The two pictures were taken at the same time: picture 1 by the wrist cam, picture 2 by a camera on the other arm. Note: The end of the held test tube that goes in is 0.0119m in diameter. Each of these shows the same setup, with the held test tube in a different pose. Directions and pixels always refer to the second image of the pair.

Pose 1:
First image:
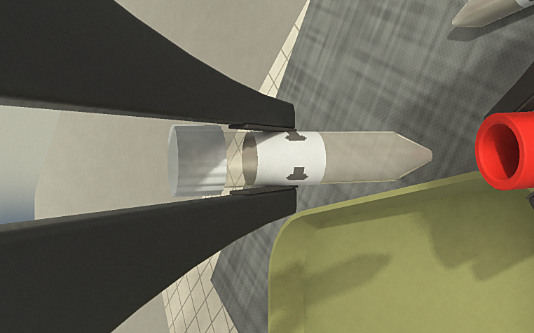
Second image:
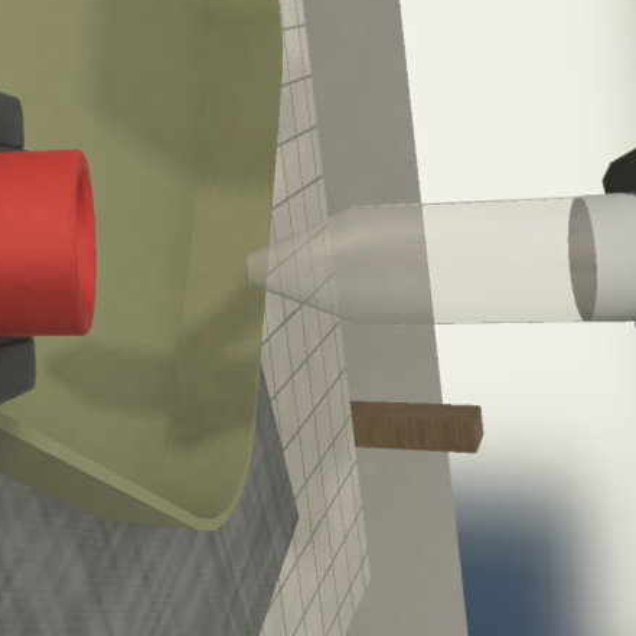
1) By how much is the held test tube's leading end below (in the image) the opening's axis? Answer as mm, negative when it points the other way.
+3.2
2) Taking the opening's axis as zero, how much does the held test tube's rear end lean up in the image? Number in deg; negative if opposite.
+1
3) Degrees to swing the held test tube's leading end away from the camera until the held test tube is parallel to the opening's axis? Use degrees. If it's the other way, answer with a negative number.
-5
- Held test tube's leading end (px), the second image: x=246, y=269
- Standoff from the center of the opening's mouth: 15.9 mm

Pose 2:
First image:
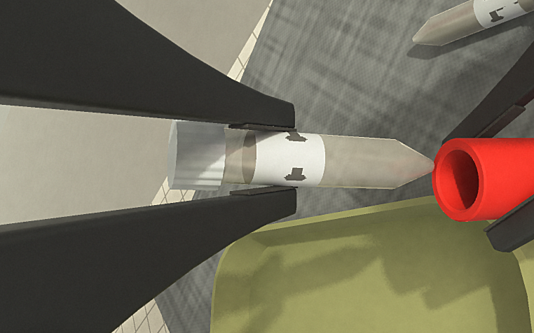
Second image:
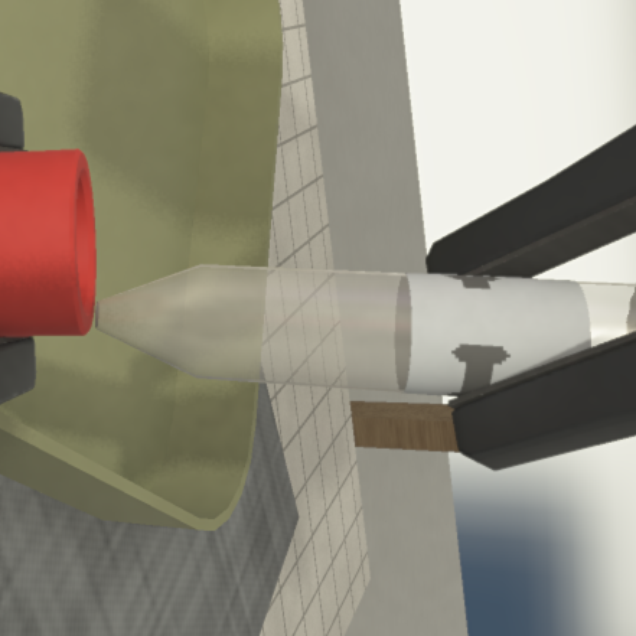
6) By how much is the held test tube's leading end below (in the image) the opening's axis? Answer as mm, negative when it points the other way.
+7.7
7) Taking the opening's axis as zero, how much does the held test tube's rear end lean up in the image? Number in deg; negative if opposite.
-4
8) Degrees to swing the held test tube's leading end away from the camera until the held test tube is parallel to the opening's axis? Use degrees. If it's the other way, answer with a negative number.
-1
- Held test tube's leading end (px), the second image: x=96, y=315
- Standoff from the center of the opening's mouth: 0.3 mm

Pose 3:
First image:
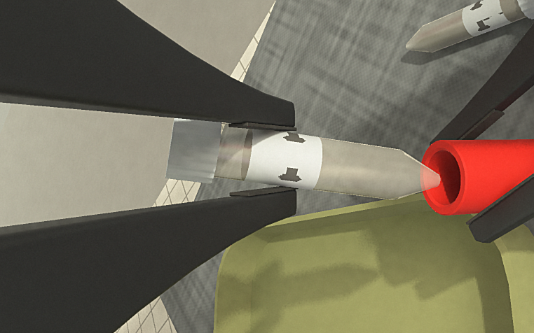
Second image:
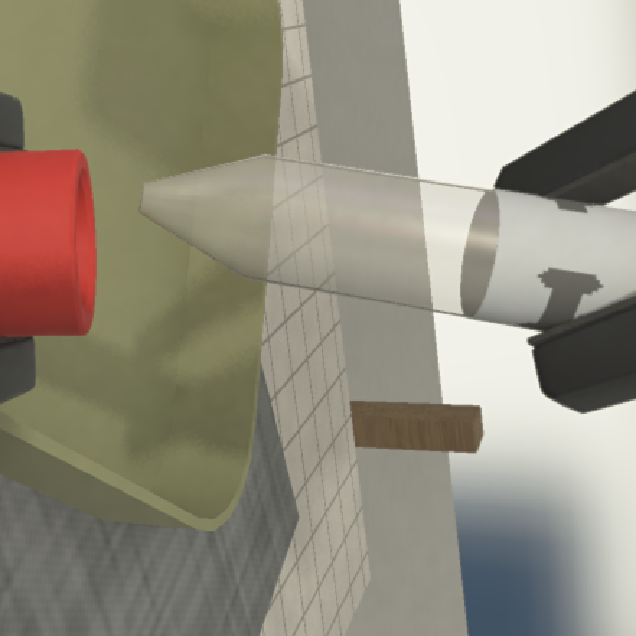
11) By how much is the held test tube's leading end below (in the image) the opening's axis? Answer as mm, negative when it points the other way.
-4.2
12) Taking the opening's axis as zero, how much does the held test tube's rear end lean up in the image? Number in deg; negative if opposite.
-12
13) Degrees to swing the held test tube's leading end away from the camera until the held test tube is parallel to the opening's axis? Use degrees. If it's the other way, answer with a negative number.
+1
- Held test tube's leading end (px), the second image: x=141, y=197
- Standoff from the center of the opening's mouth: 6.2 mm

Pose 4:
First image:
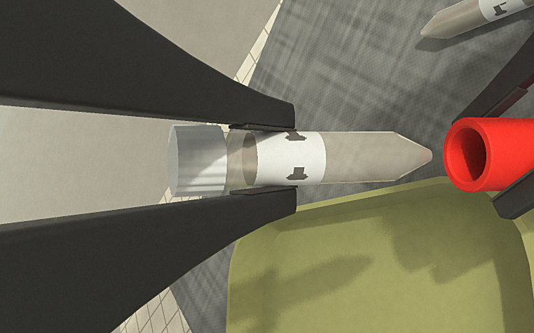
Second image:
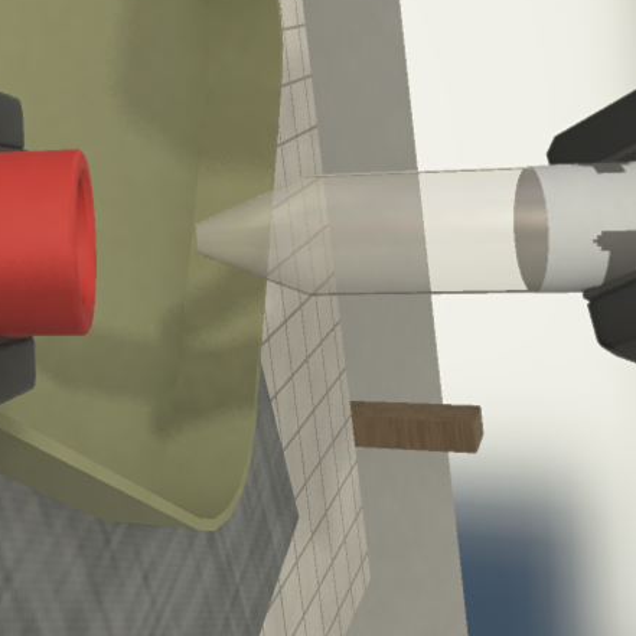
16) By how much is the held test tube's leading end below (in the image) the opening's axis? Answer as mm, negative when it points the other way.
0.0
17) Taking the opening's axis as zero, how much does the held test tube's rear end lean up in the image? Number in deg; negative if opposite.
0
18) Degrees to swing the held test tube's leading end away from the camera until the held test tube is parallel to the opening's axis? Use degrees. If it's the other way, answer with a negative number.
0
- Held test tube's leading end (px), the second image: x=196, y=238
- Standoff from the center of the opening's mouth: 11.1 mm
